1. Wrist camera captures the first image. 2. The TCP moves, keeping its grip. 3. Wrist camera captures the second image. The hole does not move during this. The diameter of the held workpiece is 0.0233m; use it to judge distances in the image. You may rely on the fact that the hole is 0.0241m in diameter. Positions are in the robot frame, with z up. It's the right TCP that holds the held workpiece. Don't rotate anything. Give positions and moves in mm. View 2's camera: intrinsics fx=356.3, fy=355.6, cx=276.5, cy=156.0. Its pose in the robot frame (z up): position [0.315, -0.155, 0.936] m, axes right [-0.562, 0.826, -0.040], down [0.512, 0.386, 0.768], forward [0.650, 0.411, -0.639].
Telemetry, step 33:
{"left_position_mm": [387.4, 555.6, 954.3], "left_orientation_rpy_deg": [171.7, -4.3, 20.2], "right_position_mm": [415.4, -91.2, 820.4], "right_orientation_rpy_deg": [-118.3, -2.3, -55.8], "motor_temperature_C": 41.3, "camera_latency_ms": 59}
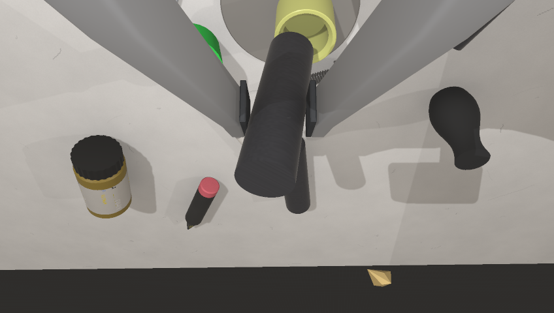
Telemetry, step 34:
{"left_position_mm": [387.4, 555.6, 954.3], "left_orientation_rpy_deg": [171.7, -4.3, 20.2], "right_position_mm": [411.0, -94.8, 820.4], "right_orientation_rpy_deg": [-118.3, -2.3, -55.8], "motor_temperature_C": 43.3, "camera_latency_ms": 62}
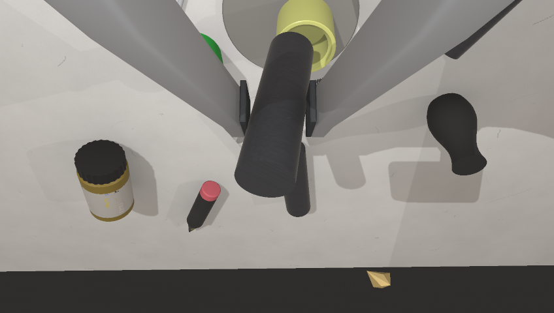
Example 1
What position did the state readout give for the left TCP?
[387.4, 555.6, 954.3]
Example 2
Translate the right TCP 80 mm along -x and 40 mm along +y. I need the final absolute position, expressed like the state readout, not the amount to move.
[331.0, -54.8, 820.4]
